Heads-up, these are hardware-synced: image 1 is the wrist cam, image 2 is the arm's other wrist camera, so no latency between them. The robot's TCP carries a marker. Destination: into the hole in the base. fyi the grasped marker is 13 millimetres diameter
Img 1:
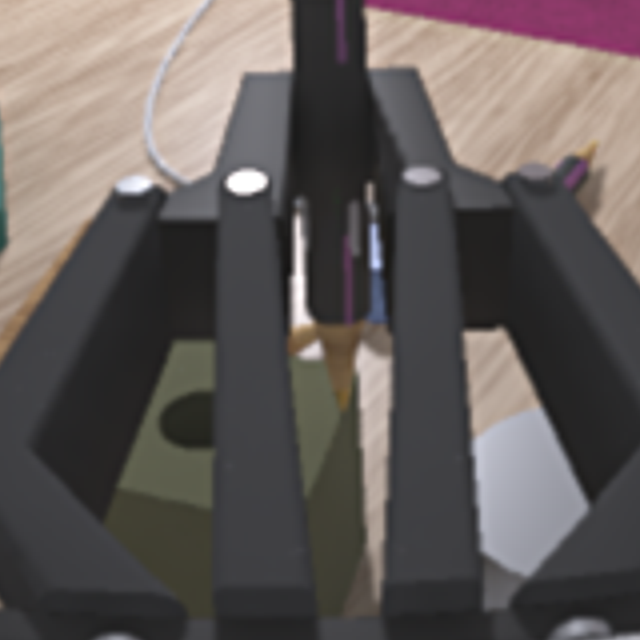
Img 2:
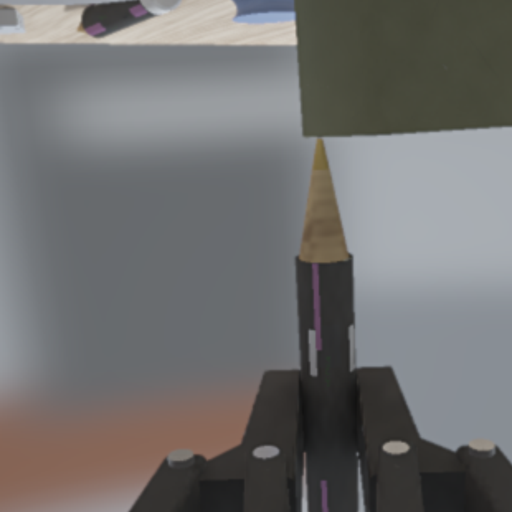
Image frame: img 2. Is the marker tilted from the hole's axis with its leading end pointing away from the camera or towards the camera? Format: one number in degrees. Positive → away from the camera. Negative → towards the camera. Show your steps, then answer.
Leading end at (319, 138)
50 mm back along its center line: (327, 360)
If it were straight, that would be at (332, 364)
The difference has a component of 3.5 px away from the camera
At about 1.35 px/mm, that's 3.5 / 1.35 = 2.6 mm
Its back end leans asin(2.6 / 50) = 3° that way, so its leading end points towards the camera
Answer: -3
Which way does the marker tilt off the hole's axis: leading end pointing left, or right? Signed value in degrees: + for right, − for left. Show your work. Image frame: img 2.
Leading end at (319, 138)
50 mm back along its center line: (327, 360)
If it were straight, that would be at (332, 364)
The difference has a component of 6.0 px left
At about 4.33 px/mm, that's 6.0 / 4.33 = 1.4 mm
Its back end leans asin(1.4 / 50) = 2° that way, so its leading end points right
Answer: 2
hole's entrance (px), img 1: (202, 419)
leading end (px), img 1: (342, 408)
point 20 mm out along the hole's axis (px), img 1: (189, 345)
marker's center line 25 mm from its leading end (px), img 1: (338, 309)
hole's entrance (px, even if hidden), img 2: (457, 128)
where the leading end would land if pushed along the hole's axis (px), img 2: (319, 137)
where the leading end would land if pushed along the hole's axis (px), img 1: (342, 409)
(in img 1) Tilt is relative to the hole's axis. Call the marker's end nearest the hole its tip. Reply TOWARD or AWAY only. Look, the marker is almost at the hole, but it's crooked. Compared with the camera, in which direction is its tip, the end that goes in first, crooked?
TOWARD
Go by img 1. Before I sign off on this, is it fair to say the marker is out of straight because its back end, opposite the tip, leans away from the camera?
Yes
